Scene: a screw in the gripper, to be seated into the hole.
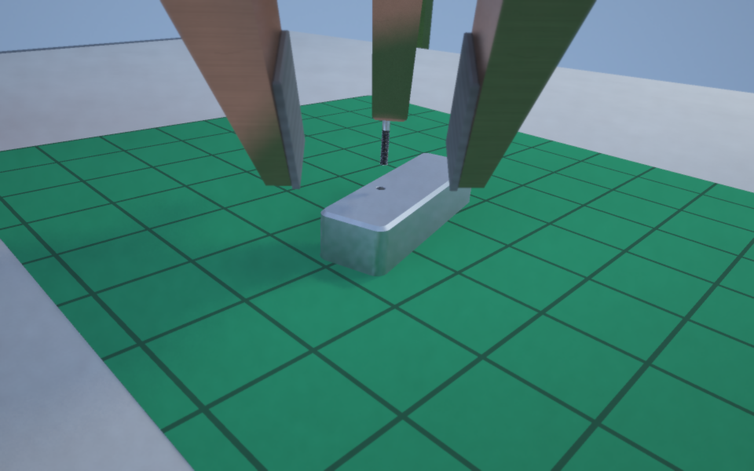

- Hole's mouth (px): [380, 188]
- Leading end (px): [383, 164]
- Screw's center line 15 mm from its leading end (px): [386, 123]
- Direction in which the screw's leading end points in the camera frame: [-0.06, 0.93, 0.37]
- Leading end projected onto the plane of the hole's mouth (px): [382, 190]

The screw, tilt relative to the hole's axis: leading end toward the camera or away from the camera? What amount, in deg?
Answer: Toward, 4°

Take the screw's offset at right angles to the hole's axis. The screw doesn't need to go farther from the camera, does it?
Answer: Yes, it does.
